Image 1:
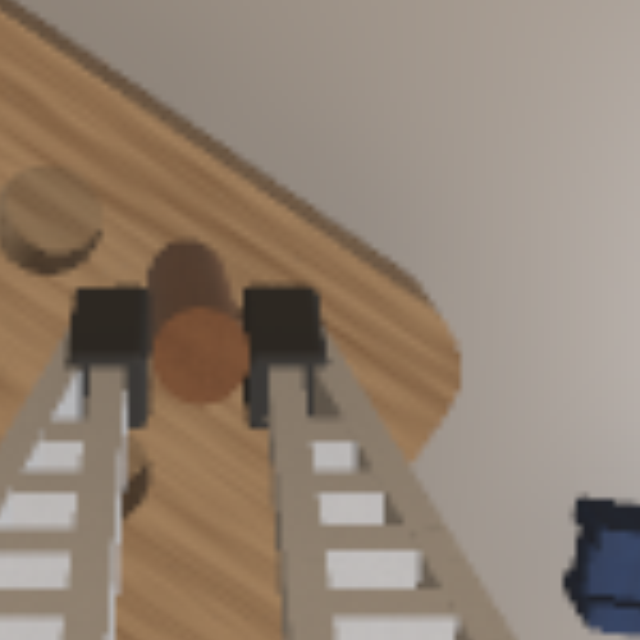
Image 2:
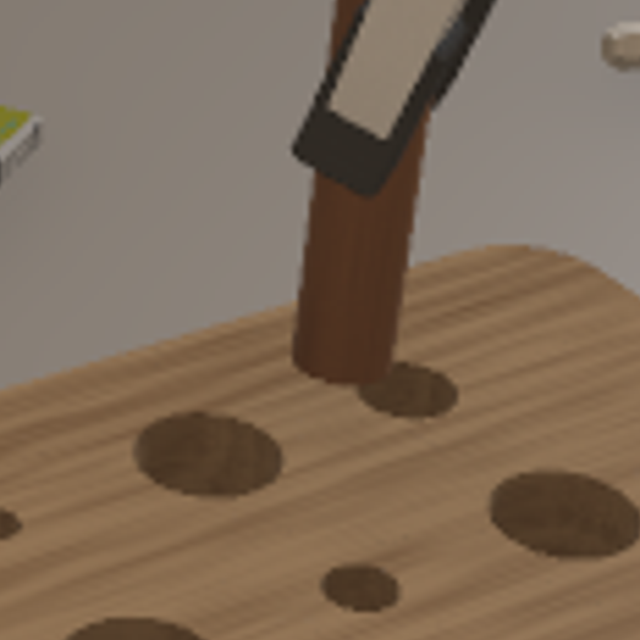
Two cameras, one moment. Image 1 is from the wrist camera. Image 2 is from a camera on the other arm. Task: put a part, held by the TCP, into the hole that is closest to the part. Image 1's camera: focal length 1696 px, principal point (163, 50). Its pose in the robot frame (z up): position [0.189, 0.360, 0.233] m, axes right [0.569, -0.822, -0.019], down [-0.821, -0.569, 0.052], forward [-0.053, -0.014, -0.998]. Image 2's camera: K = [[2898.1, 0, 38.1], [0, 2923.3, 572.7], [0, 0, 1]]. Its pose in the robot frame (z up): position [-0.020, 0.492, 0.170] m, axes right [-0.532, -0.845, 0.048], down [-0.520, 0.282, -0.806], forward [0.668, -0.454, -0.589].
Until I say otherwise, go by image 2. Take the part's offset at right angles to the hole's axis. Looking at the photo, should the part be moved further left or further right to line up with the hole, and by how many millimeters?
Further right, 6.4 mm

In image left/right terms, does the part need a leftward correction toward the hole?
No
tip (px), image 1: (186, 278)
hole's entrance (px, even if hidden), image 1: (199, 324)
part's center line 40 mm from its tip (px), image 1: (200, 353)
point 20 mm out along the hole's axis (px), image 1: (199, 362)
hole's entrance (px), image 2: (406, 390)
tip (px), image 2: (341, 360)
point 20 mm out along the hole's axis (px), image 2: (433, 201)
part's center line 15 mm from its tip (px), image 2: (361, 215)
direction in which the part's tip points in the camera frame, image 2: [-0.06, 0.83, 0.56]
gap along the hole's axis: 2.4 mm
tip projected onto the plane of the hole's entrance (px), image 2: (339, 382)
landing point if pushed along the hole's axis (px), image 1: (186, 275)
